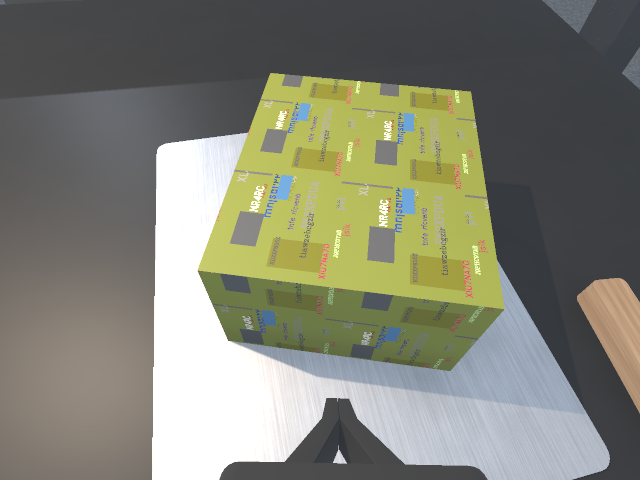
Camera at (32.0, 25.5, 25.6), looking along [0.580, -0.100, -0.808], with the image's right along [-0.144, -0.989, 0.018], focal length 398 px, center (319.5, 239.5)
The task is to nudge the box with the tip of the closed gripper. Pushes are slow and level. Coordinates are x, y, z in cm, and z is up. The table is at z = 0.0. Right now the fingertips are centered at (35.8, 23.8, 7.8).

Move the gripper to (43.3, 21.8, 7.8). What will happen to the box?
It slides along with almost no turn.

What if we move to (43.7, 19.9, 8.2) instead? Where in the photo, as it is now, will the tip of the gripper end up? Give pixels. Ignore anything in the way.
(385, 245)

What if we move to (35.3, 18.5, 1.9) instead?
(429, 433)

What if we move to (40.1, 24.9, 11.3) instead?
(298, 285)

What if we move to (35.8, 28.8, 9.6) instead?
(209, 420)

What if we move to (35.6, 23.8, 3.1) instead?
(333, 438)

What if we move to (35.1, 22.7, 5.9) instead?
(361, 435)
